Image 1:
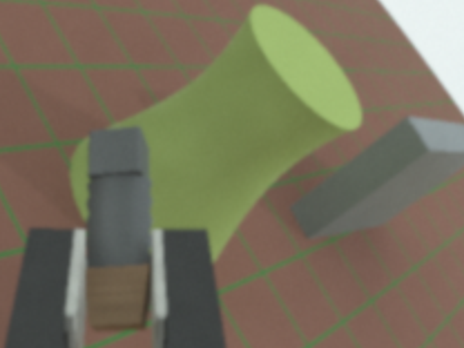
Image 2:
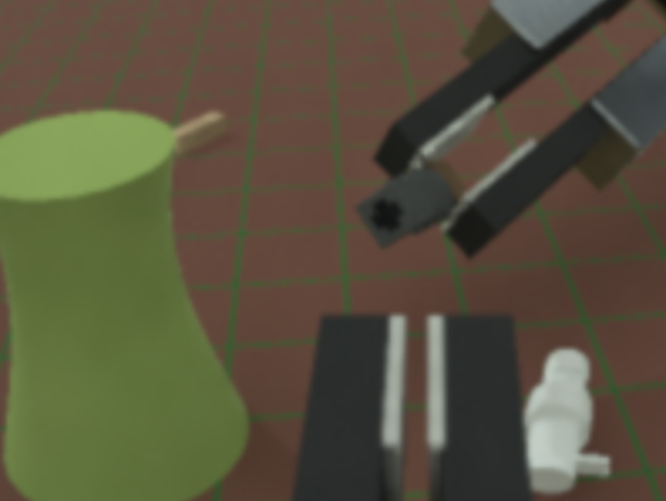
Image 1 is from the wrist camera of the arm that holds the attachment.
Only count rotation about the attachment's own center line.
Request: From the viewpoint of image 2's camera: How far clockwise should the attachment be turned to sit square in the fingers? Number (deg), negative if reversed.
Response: -12
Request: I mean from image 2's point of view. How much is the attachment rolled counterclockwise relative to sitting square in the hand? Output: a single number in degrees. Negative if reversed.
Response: -12
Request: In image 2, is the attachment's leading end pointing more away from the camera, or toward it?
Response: toward
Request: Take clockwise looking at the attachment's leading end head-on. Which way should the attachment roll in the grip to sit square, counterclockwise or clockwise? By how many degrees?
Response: counterclockwise, 12°
